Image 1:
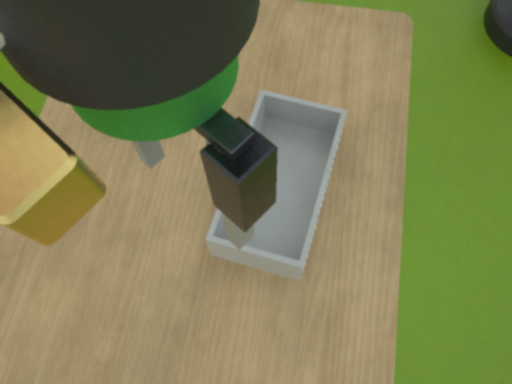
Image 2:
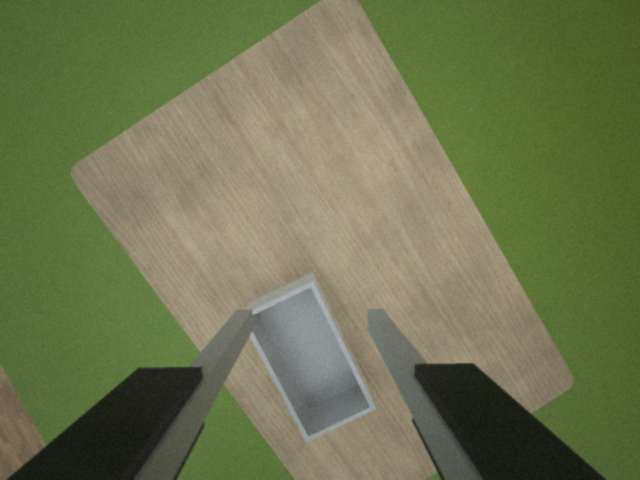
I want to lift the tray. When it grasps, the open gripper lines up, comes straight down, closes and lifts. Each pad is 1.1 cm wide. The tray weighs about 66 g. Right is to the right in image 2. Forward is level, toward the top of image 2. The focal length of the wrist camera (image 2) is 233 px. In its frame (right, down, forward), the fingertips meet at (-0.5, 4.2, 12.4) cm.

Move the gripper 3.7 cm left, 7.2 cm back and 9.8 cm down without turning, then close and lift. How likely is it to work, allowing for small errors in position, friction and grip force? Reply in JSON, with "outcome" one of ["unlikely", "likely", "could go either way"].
{"outcome": "likely"}

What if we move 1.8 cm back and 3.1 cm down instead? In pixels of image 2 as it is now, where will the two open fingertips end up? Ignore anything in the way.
(265, 325) and (355, 325)

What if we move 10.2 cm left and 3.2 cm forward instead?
(45, 260) and (170, 261)
